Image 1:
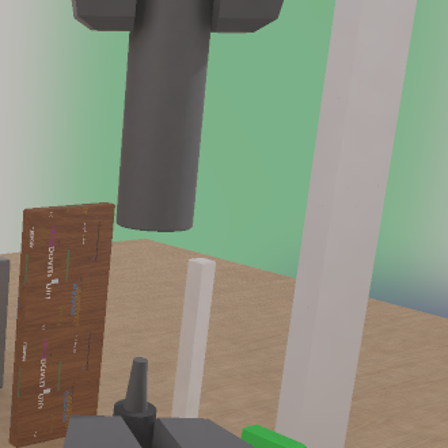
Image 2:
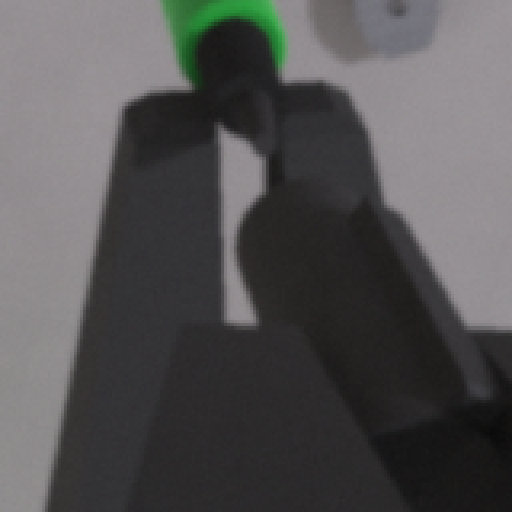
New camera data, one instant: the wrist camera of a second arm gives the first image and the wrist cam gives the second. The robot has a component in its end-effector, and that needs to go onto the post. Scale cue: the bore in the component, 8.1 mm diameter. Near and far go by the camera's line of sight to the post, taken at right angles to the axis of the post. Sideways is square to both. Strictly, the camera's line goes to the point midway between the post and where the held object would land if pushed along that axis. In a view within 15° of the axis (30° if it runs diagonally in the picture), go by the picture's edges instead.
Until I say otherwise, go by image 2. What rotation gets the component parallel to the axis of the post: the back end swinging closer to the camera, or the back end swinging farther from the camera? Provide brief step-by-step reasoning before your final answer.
If it were straight, the component would be seen about 29° from end-on
It's seen about 23° from end-on
Its back end leans 29 - 23 = 6° closer to the camera, so its leading end points farther from the camera
=> farther
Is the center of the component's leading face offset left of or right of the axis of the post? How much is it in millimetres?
right, 0.5 mm
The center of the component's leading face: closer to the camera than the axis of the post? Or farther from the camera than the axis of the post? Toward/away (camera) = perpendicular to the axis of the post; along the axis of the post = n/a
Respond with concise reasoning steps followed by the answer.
Image 2: leading end at (305, 243), post at (264, 145)
Image 1: leading end at (153, 225), post at (140, 359)
Let g be the gap along the axis, d the offset away from image 2's camera, and s the offset to the right in image 2
s ≈ 0.5 mm
In image 2 it looks 8.6 mm out along the axis: 0.45 g + 0.9 d = 8.6
In image 1 it looks 20.7 mm out along the axis: 0.92 g - 0.34 d + 0.19 s = 20.7
Solving: g = 21.9 mm, d = -1.4 mm
=> closer
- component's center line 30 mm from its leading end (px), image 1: (170, 22)
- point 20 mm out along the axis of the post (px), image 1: (153, 240)
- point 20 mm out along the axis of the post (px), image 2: (299, 247)
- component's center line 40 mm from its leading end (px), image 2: (402, 462)
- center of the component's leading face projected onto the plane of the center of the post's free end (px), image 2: (265, 131)
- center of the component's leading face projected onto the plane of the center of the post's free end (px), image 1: (139, 356)
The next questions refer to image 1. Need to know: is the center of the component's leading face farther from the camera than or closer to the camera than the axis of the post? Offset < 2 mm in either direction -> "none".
none
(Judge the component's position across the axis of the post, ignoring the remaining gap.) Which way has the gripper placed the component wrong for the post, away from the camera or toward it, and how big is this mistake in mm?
Away from the camera, 1.3 mm.
